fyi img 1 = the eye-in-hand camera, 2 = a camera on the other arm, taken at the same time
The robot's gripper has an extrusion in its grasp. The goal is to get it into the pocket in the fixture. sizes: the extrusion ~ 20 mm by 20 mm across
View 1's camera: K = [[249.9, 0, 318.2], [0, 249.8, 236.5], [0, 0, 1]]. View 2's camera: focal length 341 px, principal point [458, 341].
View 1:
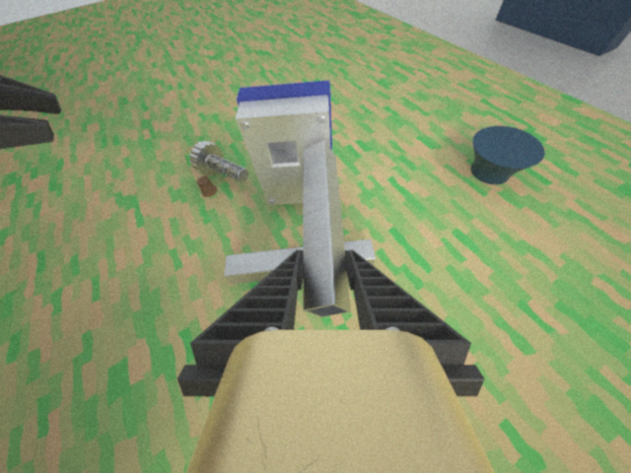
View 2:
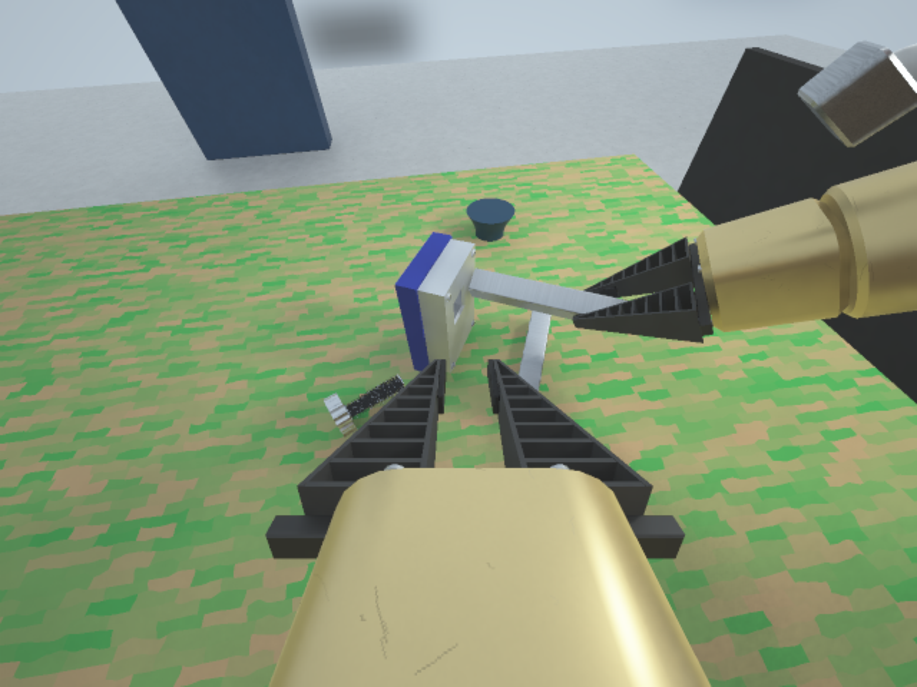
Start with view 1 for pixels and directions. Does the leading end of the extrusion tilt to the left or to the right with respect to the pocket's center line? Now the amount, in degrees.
1 degree left
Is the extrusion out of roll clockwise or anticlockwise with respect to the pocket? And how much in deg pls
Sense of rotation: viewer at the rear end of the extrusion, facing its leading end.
28 degrees anticlockwise
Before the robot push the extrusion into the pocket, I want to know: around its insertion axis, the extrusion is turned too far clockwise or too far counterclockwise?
Too far counterclockwise
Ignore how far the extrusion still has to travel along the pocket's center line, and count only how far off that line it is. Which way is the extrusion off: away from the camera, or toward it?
toward
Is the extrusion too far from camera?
No
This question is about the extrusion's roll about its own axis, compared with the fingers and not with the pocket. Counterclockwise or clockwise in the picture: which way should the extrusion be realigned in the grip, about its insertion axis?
clockwise
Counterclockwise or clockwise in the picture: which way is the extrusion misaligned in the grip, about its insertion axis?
counterclockwise
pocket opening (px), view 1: [283, 154]
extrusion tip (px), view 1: [319, 153]
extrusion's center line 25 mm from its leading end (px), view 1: [320, 176]
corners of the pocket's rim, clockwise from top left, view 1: [267, 144], [293, 143], [297, 163], [273, 165]
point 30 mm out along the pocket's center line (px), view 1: [280, 181]
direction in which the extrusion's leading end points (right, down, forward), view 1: [-0.03, -0.85, 0.52]
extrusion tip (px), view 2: [473, 282]
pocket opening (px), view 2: [459, 305]
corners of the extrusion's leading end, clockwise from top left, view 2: [475, 267], [478, 276], [471, 297], [468, 288]
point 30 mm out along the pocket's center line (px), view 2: [494, 313]
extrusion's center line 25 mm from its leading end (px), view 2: [501, 288]
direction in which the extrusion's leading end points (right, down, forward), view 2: [-0.94, -0.25, 0.23]
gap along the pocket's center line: 2.0 mm
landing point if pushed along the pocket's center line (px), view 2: [471, 282]
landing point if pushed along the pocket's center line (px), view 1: [319, 152]
